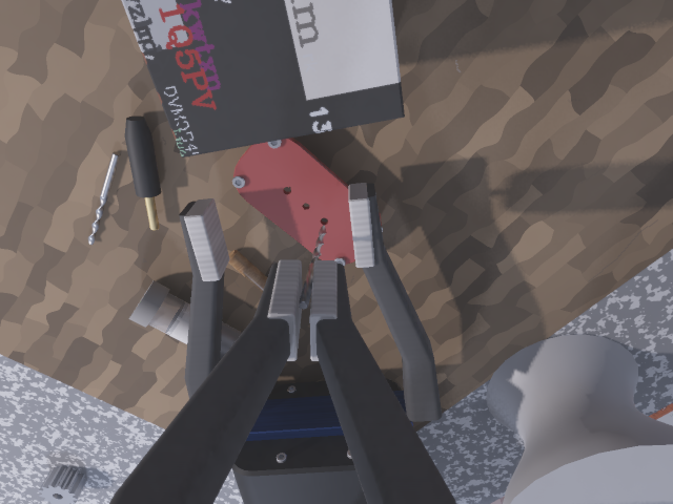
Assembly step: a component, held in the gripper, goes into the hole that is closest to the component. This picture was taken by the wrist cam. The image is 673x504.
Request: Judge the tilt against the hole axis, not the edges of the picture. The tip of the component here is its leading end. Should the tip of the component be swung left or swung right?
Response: It should be swung left.
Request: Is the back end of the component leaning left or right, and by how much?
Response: Left, 5°
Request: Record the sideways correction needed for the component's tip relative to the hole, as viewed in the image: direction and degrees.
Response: Left, 5°
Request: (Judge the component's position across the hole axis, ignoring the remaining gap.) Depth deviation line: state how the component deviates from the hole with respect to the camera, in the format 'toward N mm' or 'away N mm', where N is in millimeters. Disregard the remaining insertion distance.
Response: toward 2 mm
